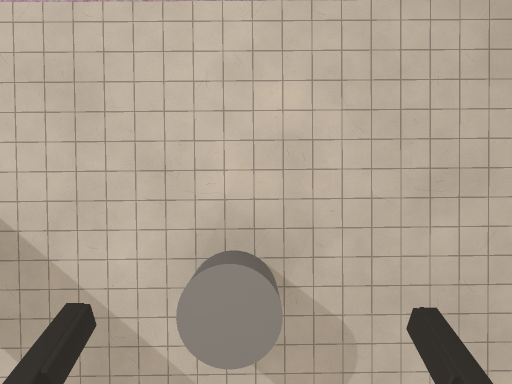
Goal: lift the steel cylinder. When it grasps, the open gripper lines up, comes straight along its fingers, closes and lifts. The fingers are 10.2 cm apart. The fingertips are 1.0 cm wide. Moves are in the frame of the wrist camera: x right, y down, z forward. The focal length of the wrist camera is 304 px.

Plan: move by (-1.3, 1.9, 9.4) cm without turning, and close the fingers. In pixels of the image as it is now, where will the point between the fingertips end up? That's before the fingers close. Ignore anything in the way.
(233, 285)

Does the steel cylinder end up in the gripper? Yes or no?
Yes

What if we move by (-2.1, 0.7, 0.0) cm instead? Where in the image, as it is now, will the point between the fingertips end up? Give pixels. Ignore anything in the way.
(187, 336)

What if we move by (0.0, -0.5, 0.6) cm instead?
(252, 294)
